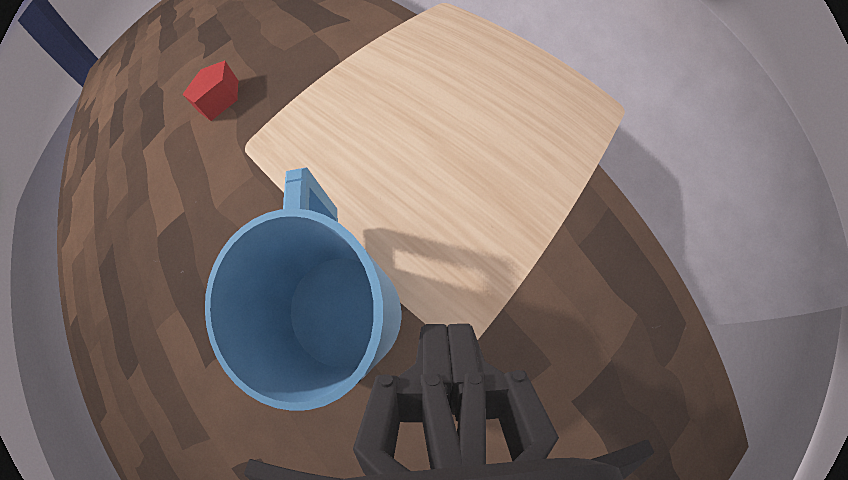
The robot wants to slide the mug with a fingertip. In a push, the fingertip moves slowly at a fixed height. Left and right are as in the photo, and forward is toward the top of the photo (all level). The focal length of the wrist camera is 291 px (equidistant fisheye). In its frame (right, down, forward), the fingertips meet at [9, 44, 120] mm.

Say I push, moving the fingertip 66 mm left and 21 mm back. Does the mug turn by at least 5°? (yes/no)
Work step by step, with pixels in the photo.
The push goes from [445, 342] to [301, 380].
In the photo, it goes mostly left.
The center of mass is at [322, 301]. Projected to the push's height, it's at [299, 297].
The push's line passes below the center of mass.
Pushing left, below the center of mass, turns it clockwise.
Answer: yes
